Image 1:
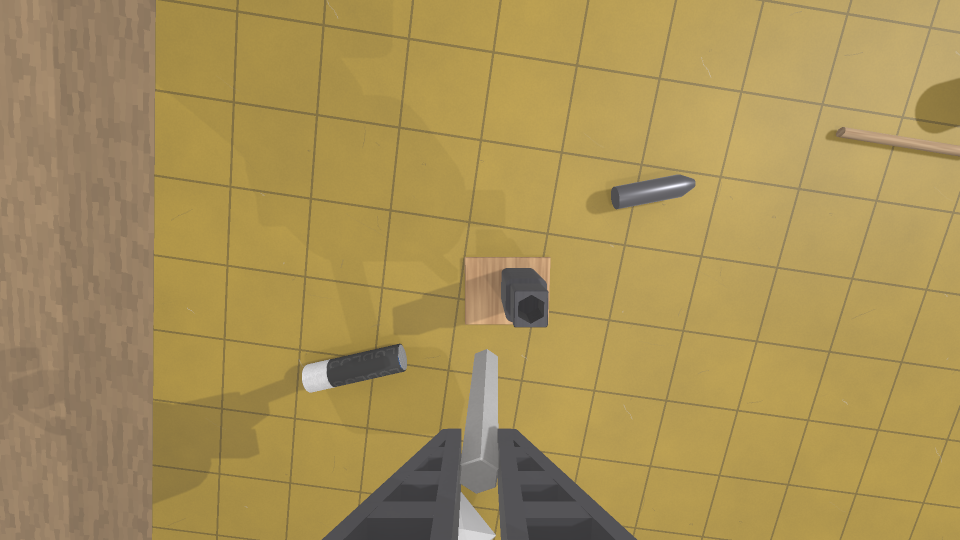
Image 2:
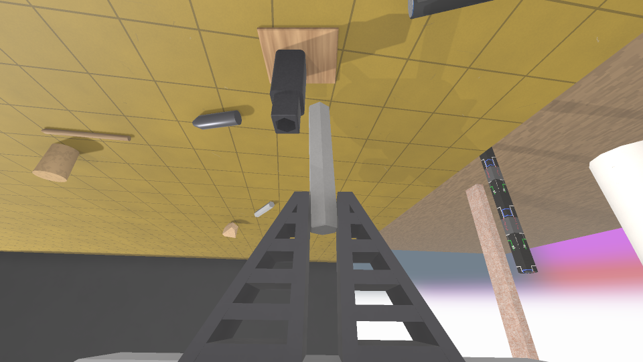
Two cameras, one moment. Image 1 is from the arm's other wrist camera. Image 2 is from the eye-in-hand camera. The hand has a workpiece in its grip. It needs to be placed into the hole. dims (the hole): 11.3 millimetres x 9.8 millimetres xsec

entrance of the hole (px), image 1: (531, 309)
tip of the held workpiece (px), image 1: (485, 360)
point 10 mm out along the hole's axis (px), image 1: (535, 316)
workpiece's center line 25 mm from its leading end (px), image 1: (483, 399)
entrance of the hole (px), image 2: (285, 125)
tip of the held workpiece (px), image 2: (318, 110)
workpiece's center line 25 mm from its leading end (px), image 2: (320, 155)
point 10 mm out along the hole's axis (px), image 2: (284, 141)
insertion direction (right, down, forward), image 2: [0.01, -0.89, 0.45]
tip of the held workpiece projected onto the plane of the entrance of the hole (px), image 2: (318, 99)
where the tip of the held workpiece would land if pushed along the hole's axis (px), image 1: (485, 354)
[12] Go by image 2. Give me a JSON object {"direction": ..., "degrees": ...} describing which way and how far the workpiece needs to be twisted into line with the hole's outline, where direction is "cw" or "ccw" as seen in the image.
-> {"direction": "ccw", "degrees": 6}
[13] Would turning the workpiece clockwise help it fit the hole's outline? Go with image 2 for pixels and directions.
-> No.
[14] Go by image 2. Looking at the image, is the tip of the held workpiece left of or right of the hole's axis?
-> right
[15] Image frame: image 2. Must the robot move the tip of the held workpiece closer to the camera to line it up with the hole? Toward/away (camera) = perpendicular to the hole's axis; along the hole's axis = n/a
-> no
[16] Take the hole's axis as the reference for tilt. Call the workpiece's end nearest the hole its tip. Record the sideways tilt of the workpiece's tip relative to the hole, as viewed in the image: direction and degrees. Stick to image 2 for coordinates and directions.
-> Left, 2°
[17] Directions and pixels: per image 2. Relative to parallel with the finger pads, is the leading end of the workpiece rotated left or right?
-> left
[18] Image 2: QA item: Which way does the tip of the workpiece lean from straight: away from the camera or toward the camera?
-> The tip leans 5° away from the camera.
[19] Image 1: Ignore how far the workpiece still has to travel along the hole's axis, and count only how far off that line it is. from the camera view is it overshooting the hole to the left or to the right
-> to the left
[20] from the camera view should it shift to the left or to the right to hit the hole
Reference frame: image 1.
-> to the right
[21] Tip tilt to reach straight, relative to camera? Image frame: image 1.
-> 4° away from the camera.
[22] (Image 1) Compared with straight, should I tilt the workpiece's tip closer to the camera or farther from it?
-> Farther from the camera.
